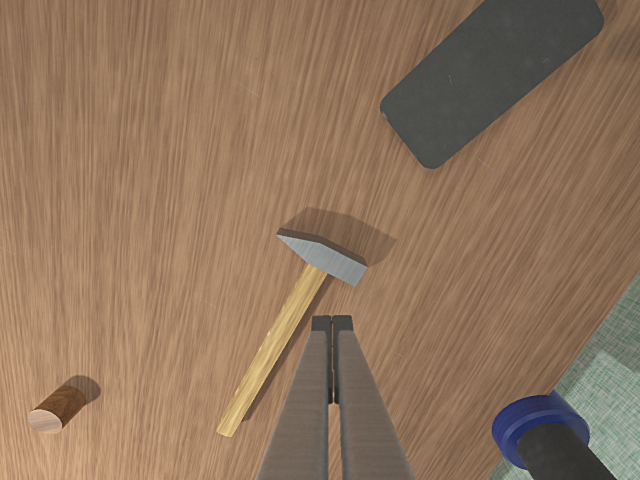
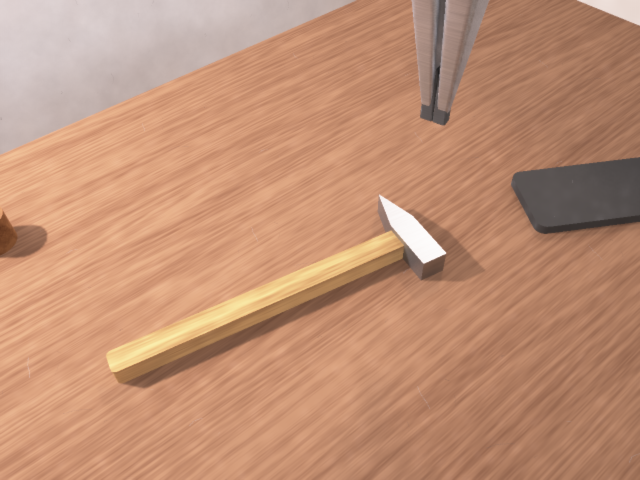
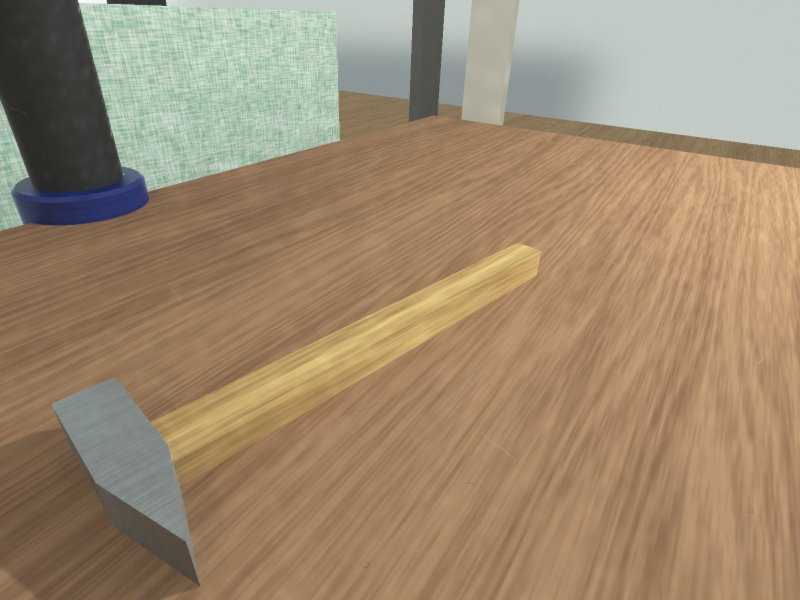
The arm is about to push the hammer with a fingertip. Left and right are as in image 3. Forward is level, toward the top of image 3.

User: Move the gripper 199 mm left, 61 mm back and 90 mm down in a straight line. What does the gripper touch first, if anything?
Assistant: Nothing
